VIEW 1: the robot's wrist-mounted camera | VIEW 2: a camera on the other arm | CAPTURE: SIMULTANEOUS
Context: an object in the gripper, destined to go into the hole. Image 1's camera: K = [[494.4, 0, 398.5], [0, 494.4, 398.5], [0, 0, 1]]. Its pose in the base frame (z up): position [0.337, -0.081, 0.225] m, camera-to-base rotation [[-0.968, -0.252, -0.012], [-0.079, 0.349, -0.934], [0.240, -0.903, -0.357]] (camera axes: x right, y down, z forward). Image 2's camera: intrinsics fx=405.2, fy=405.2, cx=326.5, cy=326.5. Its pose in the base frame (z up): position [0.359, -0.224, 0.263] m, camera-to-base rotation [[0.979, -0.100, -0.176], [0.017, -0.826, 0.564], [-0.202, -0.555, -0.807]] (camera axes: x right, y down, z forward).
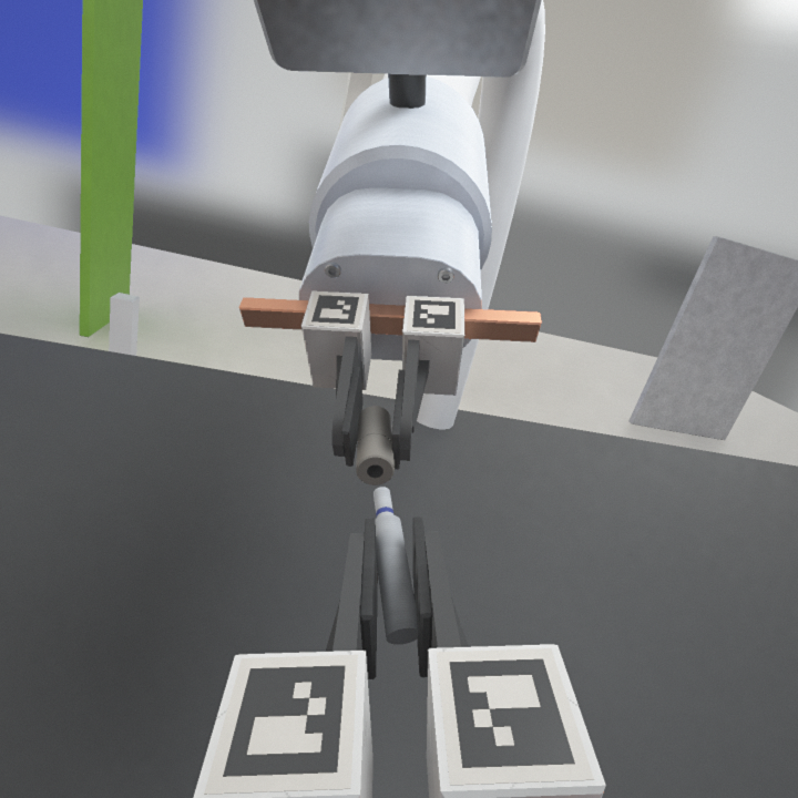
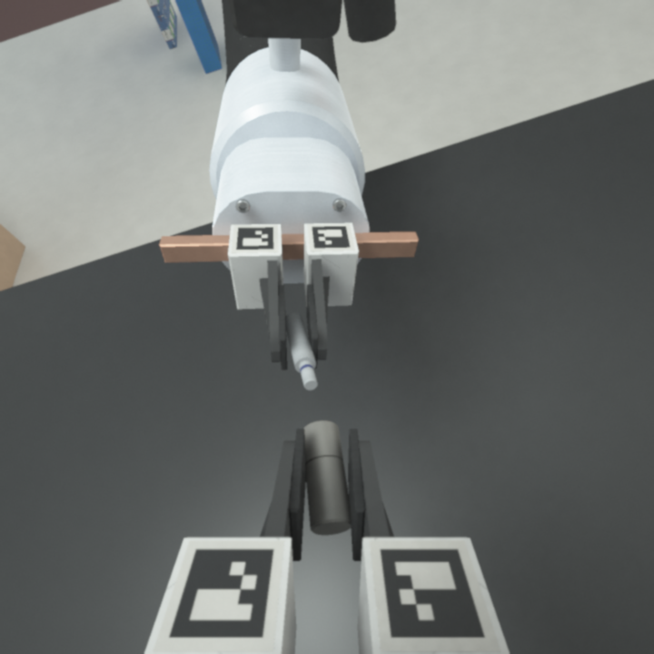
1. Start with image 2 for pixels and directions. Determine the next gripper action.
Tilt the object's rear end 6° right and 10° to the near side, pivoting on its tip. Move the object 1.1 mm right and 3.3 mm to the far side. Then slide it straight in.
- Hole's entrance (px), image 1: (375,471)
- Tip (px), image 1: (381,492)
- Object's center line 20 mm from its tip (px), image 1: (394,574)
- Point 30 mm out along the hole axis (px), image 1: (376,569)
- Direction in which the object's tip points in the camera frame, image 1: [-0.15, -0.64, 0.75]
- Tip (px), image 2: (310,385)
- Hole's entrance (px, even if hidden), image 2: (320,429)
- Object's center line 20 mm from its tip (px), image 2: (298,340)
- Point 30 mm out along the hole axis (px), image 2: (310,341)
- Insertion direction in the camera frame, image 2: [0.12, 0.72, -0.68]
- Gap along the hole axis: 11.5 mm
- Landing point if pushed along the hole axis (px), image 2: (315,423)
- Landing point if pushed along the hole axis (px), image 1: (380,460)
